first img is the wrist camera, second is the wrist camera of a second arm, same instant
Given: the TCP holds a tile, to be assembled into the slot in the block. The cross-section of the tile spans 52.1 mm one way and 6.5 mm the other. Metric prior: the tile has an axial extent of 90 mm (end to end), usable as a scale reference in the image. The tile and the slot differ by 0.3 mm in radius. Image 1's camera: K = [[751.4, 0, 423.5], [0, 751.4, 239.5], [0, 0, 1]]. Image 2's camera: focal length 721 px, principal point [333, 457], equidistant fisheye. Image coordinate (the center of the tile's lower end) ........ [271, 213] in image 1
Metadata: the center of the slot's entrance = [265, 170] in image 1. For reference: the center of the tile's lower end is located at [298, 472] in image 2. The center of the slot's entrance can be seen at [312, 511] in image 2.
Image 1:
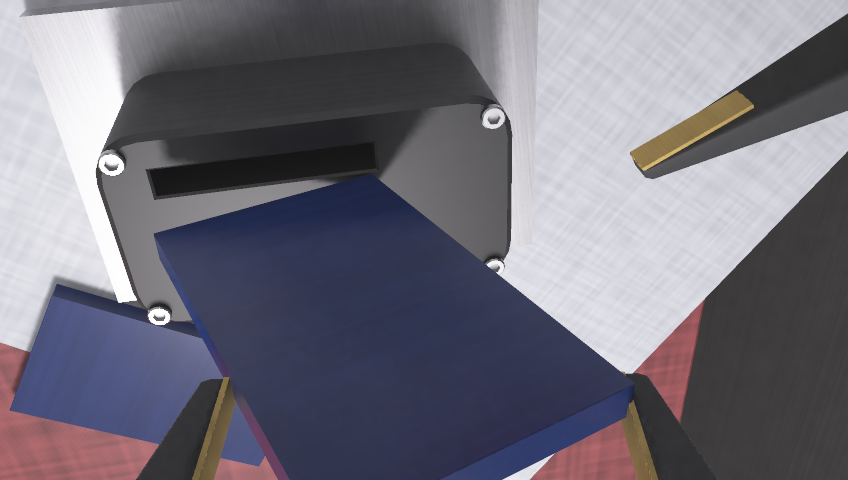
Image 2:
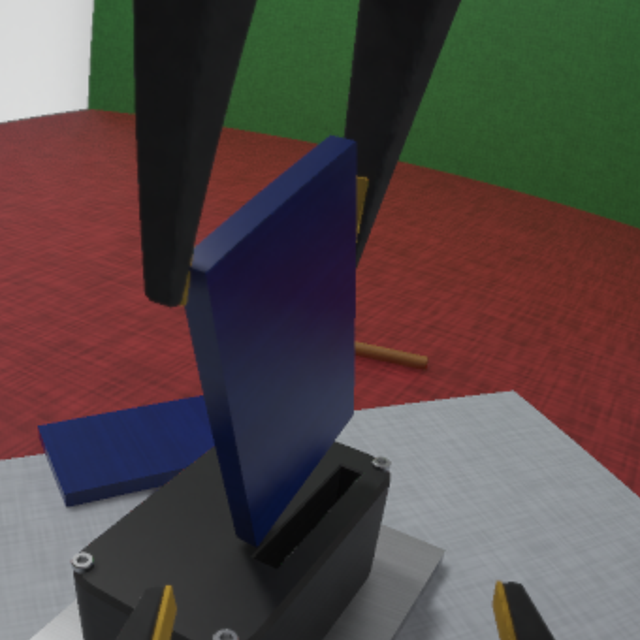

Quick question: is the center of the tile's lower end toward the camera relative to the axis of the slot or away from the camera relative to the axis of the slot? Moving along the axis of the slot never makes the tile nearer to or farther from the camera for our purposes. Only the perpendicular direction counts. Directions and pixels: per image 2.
Away

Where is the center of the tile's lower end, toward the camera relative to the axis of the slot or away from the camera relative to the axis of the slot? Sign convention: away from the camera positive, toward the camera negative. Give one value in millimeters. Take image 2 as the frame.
2.0
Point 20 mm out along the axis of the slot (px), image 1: [265, 212]
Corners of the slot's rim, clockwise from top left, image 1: [148, 171], [373, 143], [376, 169], [156, 197]
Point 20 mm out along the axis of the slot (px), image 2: [320, 453]

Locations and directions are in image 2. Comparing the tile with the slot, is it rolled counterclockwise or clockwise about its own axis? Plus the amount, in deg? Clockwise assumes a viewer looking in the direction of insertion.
Clockwise, 2 degrees
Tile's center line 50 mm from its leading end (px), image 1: [367, 324]
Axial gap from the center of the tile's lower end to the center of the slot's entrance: 11.1 mm
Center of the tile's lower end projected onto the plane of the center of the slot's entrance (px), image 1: [271, 190]

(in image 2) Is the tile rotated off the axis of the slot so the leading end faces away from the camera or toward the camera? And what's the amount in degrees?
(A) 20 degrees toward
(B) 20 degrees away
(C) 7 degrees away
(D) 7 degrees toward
B

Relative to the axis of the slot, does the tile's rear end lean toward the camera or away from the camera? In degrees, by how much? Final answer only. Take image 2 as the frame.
Toward, 20 degrees
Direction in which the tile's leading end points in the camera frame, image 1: [-0.50, -0.42, 0.75]
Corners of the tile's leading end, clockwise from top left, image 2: [334, 407], [353, 415], [256, 548], [236, 537]
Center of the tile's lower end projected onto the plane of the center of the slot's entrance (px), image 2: [294, 504]
